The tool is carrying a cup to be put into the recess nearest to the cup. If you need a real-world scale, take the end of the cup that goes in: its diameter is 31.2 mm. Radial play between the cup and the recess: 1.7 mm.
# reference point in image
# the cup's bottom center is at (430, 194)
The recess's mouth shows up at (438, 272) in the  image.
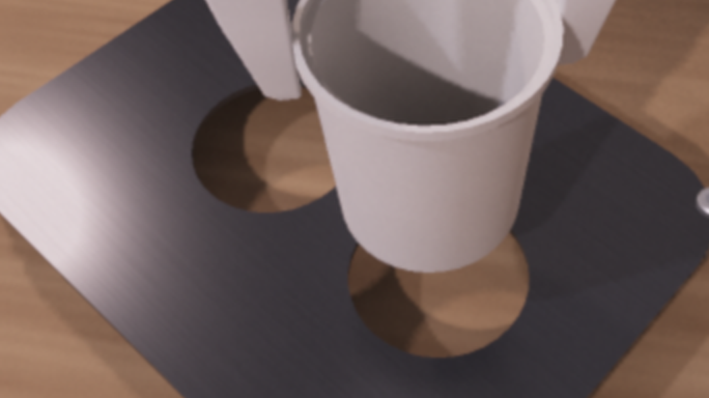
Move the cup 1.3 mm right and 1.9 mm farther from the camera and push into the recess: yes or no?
No. That move goes the wrong way. Shift the cup 1.3 mm right and 1.9 mm closer to the camera. Then slide it straight in.
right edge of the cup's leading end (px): (518, 193)
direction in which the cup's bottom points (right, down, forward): [0.00, 0.66, 0.75]
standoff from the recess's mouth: 23.6 mm
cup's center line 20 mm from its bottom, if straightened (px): (429, 123)
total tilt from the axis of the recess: 0 deg
